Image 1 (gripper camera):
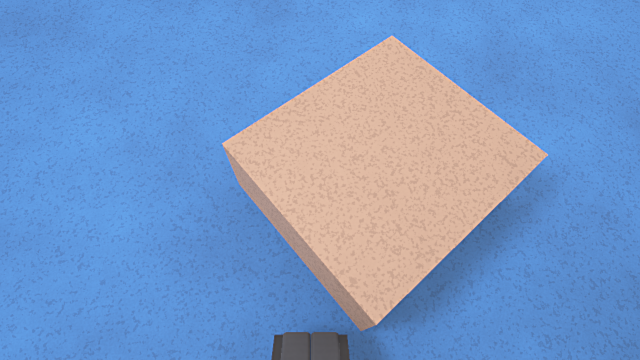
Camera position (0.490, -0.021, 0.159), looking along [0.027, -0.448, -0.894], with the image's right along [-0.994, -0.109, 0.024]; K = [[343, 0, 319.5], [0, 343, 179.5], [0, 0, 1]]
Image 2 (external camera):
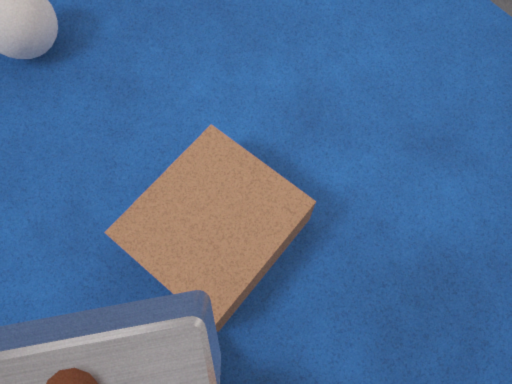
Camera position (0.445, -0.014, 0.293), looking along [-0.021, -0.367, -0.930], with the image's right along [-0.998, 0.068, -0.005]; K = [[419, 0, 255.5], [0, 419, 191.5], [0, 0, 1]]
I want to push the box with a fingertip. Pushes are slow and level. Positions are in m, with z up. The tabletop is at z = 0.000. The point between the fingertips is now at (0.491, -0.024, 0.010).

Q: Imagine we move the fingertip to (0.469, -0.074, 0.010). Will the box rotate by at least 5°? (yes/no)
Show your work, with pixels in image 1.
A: The push goes from (310, 345) to (370, 229).
In image 1, it goes mostly up.
The center of mass is at (377, 170). Projected to the push's height, it's at (374, 179).
The push's line passes right of the center of mass.
Pushing up, right of the center of mass, turns it counterclockwise.
Answer: yes

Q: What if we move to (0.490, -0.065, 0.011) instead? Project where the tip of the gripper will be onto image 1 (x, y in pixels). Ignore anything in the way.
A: (324, 242)
